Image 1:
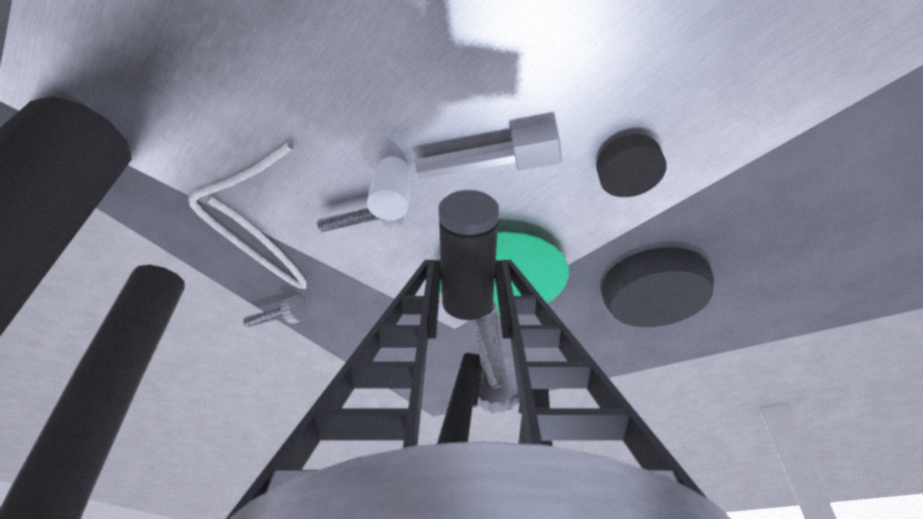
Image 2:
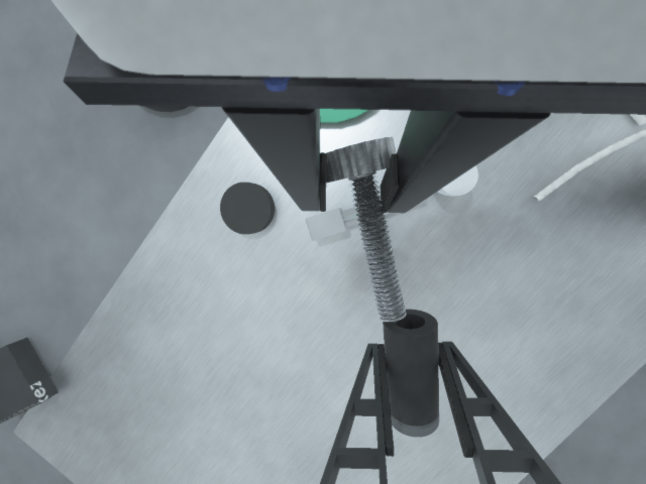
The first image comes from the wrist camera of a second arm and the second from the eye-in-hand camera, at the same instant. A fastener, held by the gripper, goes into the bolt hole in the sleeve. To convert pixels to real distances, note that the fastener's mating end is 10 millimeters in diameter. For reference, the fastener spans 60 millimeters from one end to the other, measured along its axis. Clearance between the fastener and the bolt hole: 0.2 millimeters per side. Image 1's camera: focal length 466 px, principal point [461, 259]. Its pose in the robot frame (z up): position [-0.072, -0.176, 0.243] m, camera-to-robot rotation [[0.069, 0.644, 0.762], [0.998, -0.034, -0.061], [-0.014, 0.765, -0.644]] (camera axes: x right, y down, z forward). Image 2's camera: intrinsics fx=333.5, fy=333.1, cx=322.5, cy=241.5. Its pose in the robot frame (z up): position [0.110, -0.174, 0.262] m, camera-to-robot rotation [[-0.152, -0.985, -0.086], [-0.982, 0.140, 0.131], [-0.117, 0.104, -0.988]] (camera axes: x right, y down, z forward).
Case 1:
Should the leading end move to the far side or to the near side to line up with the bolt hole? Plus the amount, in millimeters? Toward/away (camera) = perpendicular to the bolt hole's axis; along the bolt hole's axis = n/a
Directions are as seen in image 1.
Near side, 0.4 mm

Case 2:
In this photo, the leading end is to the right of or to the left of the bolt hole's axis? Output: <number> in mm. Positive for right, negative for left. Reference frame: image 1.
5.8

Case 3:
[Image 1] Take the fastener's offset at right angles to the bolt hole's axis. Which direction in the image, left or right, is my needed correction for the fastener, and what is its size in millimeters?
Left, 5.8 mm

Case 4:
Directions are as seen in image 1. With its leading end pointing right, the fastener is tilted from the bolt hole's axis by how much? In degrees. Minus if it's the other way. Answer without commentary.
-8

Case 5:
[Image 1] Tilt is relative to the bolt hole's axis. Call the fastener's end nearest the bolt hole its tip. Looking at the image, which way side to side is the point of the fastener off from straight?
Left

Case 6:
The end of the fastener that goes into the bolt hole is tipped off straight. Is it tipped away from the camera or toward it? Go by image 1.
toward

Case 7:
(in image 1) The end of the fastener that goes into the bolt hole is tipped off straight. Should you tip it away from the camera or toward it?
away
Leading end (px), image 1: [483, 305]
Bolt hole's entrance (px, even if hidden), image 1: [467, 302]
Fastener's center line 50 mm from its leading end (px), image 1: [495, 378]
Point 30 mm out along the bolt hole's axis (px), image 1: [467, 354]
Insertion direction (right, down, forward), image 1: [0.00, -0.77, -0.64]
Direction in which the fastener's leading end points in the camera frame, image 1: [-0.14, -0.71, -0.69]
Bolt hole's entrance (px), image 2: [409, 321]
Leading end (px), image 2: [392, 316]
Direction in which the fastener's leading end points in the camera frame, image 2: [0.23, 0.96, 0.17]
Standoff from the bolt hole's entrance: 2.1 mm
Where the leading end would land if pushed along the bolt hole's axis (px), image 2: [393, 321]
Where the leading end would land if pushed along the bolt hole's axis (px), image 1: [483, 301]
